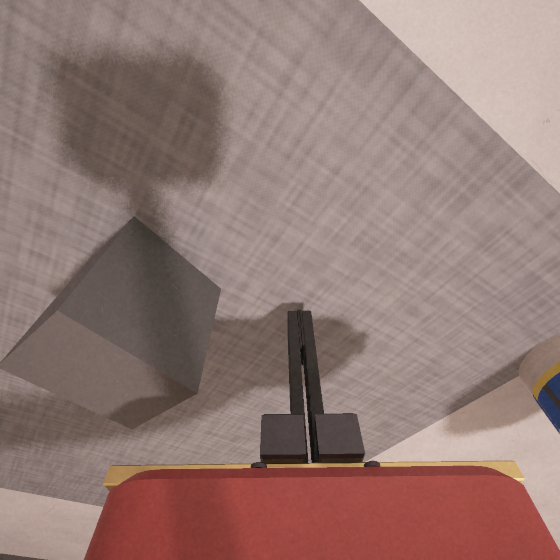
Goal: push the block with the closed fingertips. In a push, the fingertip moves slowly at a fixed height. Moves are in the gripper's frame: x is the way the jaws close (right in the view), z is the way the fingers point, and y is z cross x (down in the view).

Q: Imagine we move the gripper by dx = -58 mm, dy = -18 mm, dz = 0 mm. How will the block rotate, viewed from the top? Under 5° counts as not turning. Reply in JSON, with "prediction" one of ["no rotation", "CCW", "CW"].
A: {"prediction": "no rotation"}

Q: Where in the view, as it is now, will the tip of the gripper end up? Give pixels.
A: (184, 295)

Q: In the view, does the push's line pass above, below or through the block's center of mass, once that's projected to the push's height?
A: Through it
